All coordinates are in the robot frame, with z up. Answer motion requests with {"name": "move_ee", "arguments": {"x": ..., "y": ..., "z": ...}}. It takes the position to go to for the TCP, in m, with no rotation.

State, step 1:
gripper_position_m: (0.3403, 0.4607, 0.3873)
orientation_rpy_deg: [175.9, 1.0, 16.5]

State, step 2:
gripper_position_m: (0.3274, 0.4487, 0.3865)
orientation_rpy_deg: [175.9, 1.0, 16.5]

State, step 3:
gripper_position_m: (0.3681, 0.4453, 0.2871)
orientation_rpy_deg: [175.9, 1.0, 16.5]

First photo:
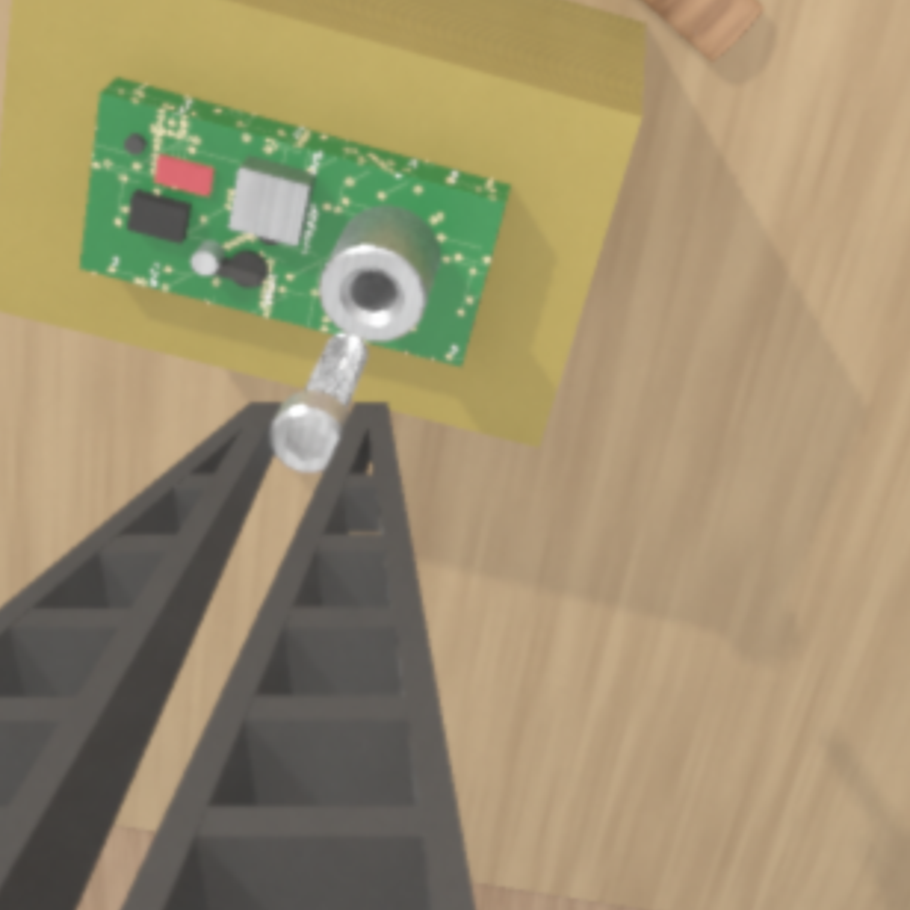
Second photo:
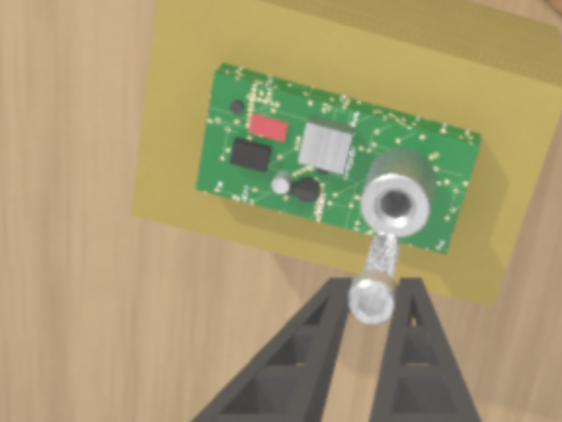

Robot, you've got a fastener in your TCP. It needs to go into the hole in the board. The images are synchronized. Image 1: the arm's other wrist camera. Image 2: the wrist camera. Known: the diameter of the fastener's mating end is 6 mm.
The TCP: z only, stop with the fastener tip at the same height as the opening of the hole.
{"name": "move_ee", "arguments": {"x": 0.3681, "y": 0.4453, "z": 0.2695}}

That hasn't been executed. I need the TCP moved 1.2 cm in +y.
{"name": "move_ee", "arguments": {"x": 0.3681, "y": 0.4573, "z": 0.2871}}
